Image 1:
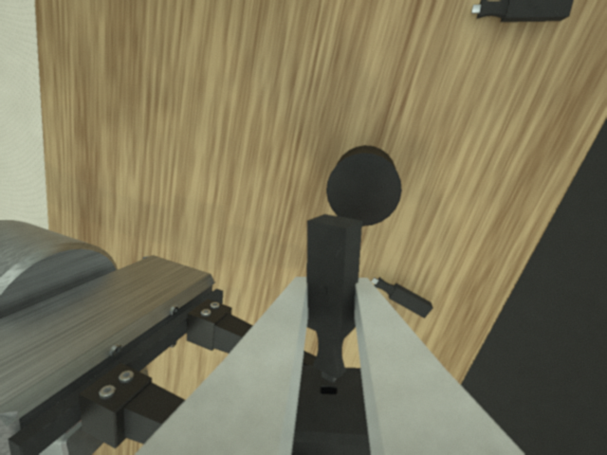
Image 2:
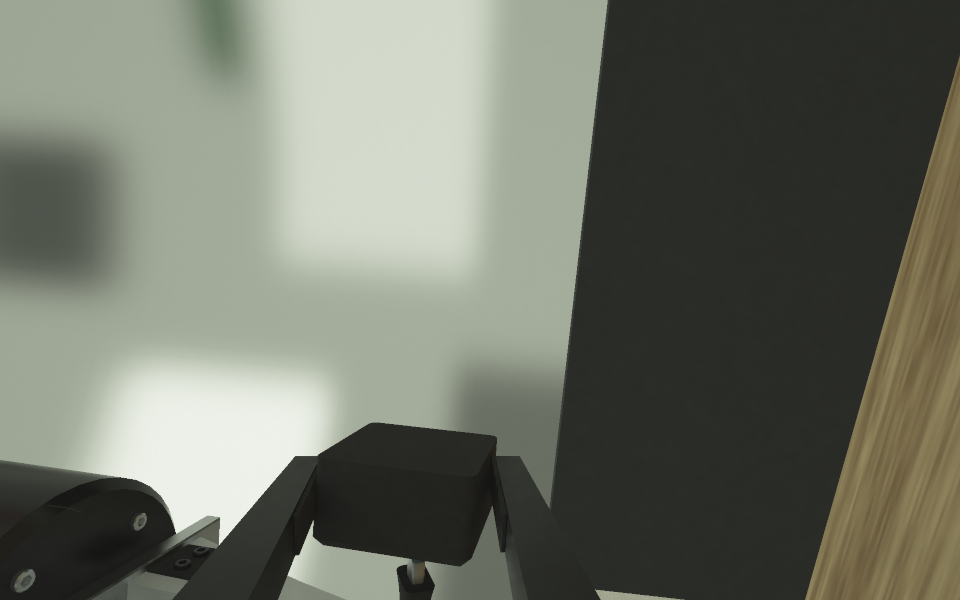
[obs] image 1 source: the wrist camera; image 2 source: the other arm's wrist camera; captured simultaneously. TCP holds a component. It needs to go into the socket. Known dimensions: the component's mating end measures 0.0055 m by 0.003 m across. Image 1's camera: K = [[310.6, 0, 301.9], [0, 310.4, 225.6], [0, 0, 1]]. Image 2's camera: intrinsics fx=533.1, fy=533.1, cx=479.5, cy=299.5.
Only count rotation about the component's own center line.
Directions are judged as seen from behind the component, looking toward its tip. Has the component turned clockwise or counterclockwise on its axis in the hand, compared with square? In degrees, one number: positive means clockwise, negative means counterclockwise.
32

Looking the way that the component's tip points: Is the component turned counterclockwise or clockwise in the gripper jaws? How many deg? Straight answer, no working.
Clockwise, 32 degrees

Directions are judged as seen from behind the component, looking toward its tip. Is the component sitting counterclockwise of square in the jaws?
No

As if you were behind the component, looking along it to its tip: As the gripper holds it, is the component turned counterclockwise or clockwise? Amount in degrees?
Clockwise, 32 degrees
